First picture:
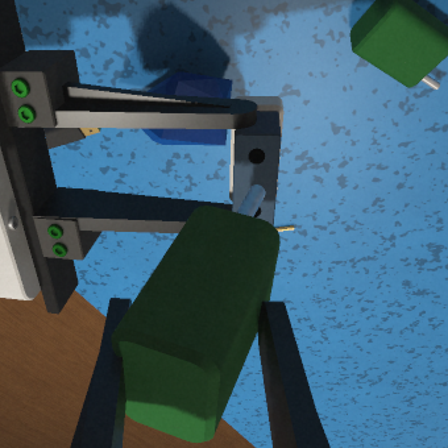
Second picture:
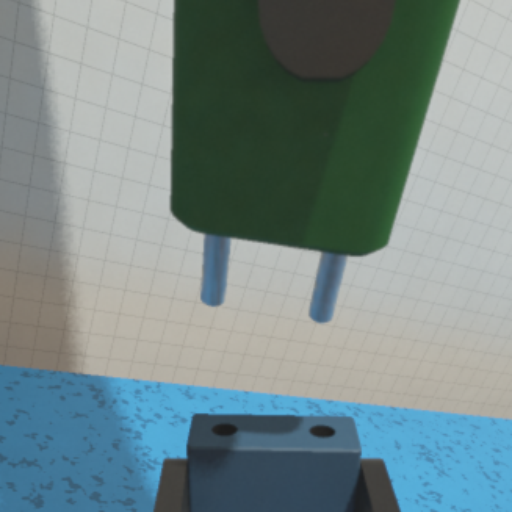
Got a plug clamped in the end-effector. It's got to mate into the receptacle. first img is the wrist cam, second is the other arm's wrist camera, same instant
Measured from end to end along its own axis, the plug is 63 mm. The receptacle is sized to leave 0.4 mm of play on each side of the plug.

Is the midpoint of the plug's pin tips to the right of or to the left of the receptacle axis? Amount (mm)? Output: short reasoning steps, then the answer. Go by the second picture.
Leading end at [266, 309], receptacle at [273, 430]
Gap along the axis ≈ 24.4 mm
Pushed straight in, it lands at [263, 431]
Its miss has a component of 10.2 px left
Scale that way ≈ 5.14 px/mm
Offset = 10.2 / 5.14 = 2.0 mm
Final answer: left, 2.0 mm

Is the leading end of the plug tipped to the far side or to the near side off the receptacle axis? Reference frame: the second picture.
far side

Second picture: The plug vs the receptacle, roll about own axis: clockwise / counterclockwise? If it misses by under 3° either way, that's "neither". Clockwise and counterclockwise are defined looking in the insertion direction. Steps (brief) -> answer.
Across its leading end, its midline runs from [200, 299] to [331, 319]
Matched to the receptacle, that would run from [200, 301] to [331, 316]
So it's rolled about 4° clockwise
Final answer: clockwise

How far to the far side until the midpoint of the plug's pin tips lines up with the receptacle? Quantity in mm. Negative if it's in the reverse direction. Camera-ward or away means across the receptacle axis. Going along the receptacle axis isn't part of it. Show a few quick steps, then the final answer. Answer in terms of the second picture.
The second picture: leading end at [266, 309], receptacle at [273, 430]
The first picture: leading end at [254, 219], receptacle at [255, 184]
Let g be the gap along the axis, d the offset away from the second picture's camera, and s the offset to the right in the second picture
s ≈ -2.0 mm
In the second picture it looks 21.2 mm out along the axis: 0.87 g + 0.49 d = 21.2
In the first picture it looks -0.2 mm across the axis (right is positive): 1.0 d - 0.07 s = -0.2
Solving: g = 24.6 mm, d = -0.3 mm
Final answer: 0.3

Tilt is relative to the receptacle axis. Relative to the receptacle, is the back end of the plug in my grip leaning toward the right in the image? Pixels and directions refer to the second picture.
Yes

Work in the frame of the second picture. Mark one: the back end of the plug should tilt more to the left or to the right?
left

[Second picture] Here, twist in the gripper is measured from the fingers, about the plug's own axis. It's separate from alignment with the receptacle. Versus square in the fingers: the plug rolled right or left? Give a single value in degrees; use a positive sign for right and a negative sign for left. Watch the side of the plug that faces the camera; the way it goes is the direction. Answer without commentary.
1

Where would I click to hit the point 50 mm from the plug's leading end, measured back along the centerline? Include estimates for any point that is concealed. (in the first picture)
[185, 349]

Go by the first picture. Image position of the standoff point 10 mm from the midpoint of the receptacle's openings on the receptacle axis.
[255, 200]

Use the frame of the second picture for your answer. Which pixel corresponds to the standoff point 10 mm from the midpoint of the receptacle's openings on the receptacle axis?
[275, 383]

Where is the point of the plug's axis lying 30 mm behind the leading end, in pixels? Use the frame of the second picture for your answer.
[293, 131]

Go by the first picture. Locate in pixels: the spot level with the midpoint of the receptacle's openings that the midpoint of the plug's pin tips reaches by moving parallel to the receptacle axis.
[254, 178]

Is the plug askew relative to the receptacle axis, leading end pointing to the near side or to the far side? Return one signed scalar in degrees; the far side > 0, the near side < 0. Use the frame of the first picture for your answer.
-5
